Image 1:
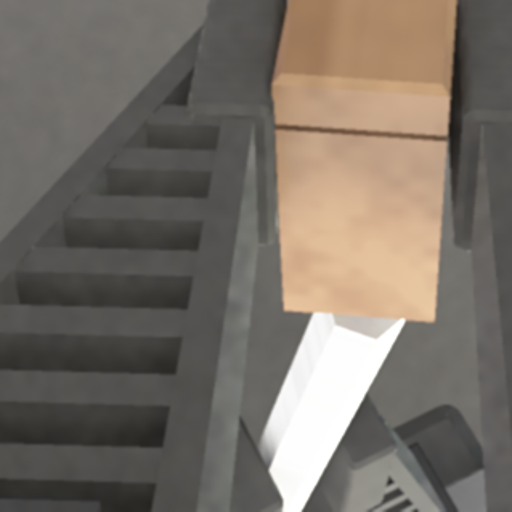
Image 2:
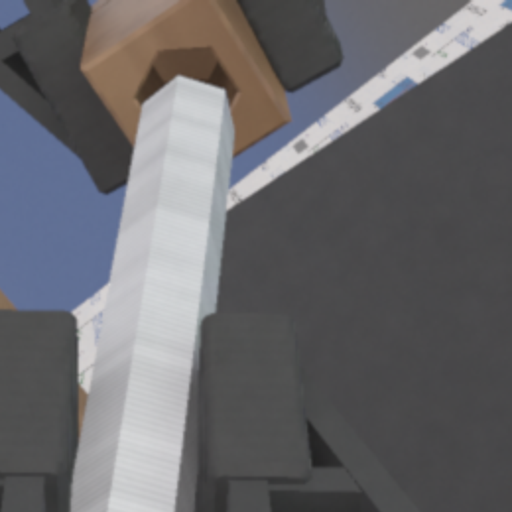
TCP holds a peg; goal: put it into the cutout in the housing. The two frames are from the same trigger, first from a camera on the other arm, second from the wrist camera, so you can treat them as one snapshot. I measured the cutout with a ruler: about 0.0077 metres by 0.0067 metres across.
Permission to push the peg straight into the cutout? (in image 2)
No. Tilt the peg's rear end 5 degrees right and 16 degrees up in the image, pivoting on its tip. Twist it 21 degrees counterclockwise, as seen from its rear end. Then slide it straight in.
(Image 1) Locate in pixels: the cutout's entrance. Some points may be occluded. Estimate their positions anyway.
x=366, y=255
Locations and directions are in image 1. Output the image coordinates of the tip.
x=366, y=301
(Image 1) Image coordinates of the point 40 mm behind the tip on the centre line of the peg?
x=284, y=469
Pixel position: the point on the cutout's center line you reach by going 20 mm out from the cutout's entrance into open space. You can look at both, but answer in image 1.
x=364, y=402
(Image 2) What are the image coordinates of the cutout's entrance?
x=186, y=96
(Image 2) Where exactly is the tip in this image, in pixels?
x=188, y=118
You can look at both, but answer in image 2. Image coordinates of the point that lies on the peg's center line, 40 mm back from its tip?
x=133, y=492
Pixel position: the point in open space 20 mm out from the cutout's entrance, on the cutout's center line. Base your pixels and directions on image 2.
x=190, y=174
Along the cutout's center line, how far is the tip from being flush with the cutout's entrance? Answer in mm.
5.9 mm
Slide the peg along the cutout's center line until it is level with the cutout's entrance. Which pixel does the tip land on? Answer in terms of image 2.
x=187, y=97
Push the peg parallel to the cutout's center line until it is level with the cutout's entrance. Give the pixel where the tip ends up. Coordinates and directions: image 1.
x=366, y=254
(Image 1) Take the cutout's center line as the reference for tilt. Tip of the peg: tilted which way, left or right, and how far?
12° to the right
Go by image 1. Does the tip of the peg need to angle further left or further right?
Further left
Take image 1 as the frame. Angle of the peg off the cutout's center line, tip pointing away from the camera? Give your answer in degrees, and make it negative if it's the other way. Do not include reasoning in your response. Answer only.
-11
